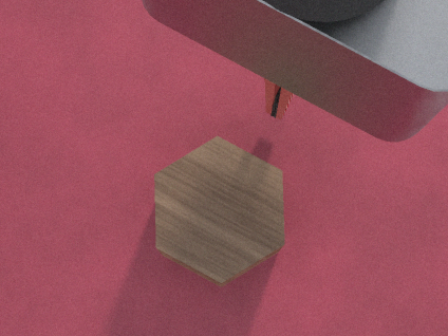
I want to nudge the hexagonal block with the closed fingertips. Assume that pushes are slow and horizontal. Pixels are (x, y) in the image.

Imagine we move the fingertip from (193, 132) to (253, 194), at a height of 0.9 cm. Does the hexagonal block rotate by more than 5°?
Yes.
